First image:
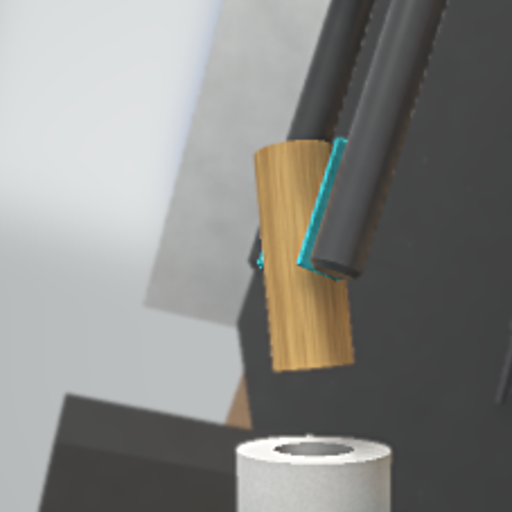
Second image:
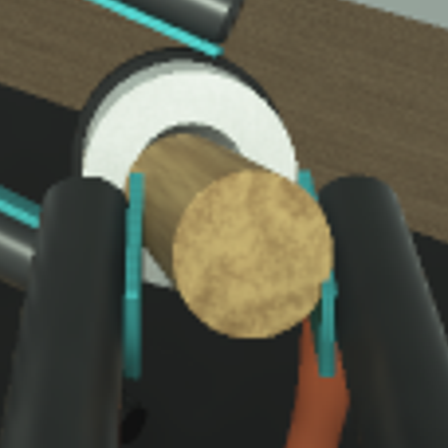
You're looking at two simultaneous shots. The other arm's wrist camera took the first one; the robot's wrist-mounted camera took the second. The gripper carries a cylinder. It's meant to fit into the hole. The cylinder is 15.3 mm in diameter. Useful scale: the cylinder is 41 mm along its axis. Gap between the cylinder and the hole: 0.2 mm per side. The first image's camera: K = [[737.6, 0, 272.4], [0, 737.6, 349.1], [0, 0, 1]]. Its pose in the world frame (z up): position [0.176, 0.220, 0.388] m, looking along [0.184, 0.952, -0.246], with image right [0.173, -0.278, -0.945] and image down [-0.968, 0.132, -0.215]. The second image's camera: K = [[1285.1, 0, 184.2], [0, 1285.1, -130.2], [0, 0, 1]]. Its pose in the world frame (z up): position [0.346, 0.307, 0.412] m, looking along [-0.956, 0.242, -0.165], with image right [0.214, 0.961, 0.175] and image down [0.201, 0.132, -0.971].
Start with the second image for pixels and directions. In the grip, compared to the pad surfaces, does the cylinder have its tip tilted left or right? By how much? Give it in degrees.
8.3° left

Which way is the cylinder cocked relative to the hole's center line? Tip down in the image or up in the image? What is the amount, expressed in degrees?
3.9° down

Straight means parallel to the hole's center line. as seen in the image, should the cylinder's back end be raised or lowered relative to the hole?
it should be lowered.

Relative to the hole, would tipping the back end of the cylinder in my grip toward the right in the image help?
No

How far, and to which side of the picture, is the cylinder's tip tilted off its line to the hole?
4.4° to the left

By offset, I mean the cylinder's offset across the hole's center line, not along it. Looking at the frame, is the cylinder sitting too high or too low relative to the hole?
Too high
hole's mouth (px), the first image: [313, 448]
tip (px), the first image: [313, 366]
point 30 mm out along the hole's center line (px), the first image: [313, 294]
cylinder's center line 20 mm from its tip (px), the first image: [303, 262]
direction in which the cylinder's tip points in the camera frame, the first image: [0.10, 1.00, 0.00]
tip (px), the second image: [183, 196]
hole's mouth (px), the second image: [190, 180]
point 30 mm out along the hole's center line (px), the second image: [213, 230]
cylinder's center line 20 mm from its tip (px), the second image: [212, 220]
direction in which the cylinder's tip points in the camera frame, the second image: [-0.16, 0.12, 0.98]
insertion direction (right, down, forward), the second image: [-0.08, 0.05, 1.00]
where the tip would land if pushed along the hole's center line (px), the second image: [174, 172]
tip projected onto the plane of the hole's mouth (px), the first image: [313, 451]
